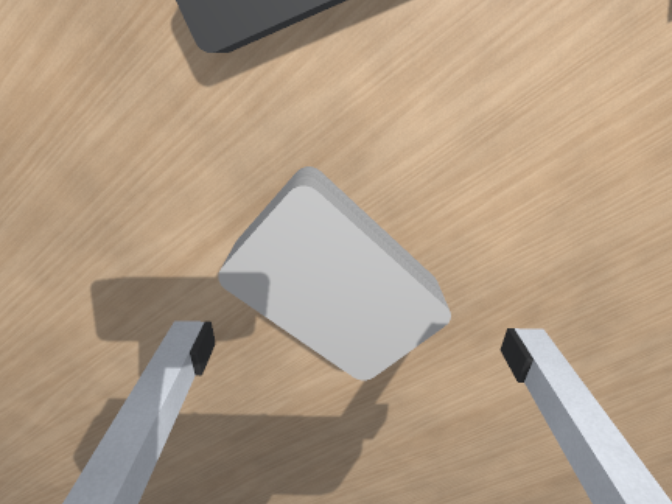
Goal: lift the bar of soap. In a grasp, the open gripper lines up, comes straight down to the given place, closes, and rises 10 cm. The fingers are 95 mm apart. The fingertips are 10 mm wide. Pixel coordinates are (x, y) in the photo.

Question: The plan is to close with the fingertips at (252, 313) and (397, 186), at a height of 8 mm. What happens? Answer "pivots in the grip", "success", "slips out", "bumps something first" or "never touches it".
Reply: success
